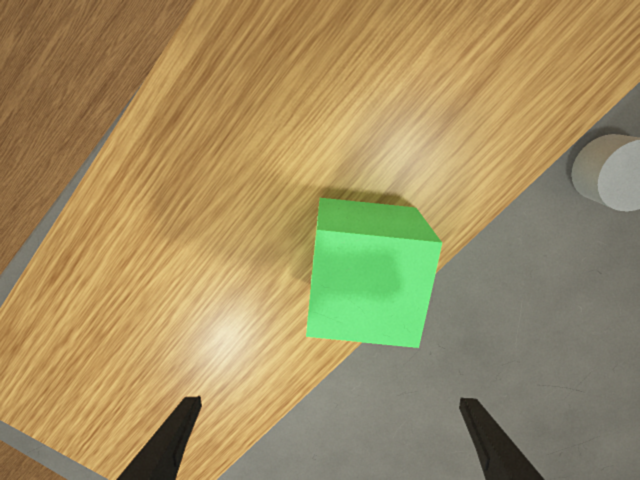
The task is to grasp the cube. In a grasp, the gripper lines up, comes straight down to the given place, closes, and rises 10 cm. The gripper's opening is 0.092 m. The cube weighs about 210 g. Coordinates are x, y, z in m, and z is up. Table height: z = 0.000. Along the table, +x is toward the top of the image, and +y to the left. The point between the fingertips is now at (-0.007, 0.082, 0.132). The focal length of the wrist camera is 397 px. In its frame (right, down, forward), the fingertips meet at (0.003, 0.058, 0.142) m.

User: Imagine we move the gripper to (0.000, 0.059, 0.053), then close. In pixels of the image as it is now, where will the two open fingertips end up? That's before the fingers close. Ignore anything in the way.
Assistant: (285, 282) and (458, 282)

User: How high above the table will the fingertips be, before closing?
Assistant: 0.053 m

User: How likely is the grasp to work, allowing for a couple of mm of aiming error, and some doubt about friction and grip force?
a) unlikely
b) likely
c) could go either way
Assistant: b

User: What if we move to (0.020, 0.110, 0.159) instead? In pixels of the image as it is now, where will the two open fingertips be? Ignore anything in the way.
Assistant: (59, 393) and (396, 396)

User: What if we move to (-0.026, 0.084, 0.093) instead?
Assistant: (226, 372) and (423, 373)
